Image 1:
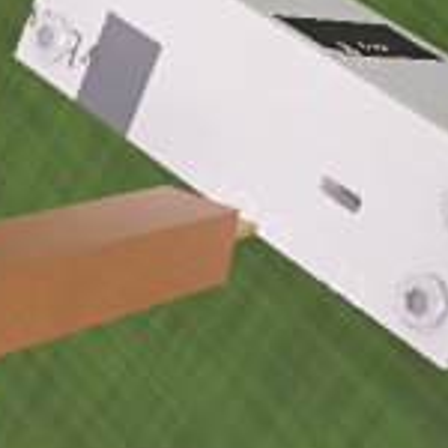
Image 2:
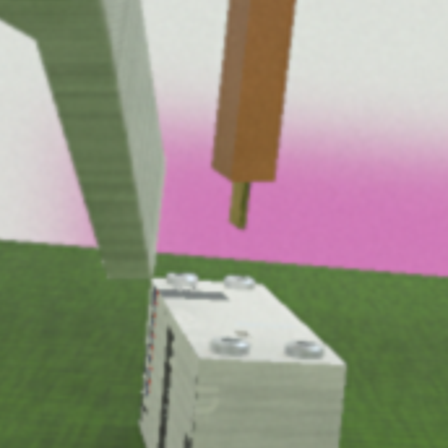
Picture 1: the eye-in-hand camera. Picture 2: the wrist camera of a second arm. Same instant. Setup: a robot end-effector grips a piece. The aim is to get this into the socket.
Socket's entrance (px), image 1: (339, 194)
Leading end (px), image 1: (237, 222)
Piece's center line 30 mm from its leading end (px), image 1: (72, 266)
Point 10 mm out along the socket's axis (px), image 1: (288, 197)
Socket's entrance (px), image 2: (242, 333)
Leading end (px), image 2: (237, 225)
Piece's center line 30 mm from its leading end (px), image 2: (257, 42)
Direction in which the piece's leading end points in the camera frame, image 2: [-0.13, 0.96, 0.26]
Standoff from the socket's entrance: 18 mm
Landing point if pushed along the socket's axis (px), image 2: (227, 333)
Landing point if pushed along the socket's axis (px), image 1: (333, 214)
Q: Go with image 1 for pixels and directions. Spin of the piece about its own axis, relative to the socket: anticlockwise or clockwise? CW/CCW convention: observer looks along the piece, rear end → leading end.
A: Anticlockwise
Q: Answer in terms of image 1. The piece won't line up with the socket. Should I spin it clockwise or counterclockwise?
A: Spin it 14° clockwise.
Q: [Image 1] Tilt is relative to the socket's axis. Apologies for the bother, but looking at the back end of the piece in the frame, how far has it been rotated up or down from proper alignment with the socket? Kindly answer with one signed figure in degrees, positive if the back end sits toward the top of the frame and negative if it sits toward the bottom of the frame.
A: -5°
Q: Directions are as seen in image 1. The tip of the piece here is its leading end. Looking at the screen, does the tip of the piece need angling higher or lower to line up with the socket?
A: Lower
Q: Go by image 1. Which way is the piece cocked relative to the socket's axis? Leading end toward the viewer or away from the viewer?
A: Away
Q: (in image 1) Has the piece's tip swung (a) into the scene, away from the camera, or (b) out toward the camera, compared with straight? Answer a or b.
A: a
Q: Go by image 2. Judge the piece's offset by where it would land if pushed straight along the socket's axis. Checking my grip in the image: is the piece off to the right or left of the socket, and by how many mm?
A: Left, 2 mm
